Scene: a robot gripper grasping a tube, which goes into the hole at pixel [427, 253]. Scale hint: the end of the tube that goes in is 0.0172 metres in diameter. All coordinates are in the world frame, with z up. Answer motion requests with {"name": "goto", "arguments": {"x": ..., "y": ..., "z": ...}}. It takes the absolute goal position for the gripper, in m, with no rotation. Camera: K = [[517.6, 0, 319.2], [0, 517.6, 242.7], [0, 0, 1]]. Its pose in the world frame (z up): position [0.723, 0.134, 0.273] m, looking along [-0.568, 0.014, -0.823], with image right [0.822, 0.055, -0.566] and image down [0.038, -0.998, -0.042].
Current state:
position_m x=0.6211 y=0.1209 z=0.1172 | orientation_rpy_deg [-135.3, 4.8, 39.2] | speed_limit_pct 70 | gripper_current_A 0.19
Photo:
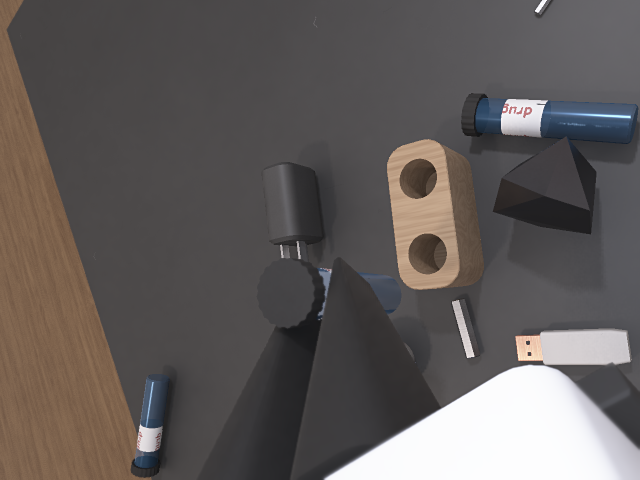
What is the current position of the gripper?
x=0.6211 y=0.1209 z=0.1172
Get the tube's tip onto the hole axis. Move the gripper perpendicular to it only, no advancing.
{"name": "goto", "arguments": {"x": 0.6248, "y": 0.1397, "z": 0.1172}}
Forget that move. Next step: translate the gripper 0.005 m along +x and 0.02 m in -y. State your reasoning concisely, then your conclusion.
Now at x=0.6211 y=0.1209 z=0.1172
Move by x=0.0050 y=-0.0200 z=0.0000
x: 0.6211 + 0.0050 = 0.6261
y: 0.1209 - 0.0200 = 0.1009
z: 0.1172 + 0.0000 = 0.1172
Final answer: {"name": "goto", "arguments": {"x": 0.6261, "y": 0.1009, "z": 0.1172}}
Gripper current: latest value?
0.19 A
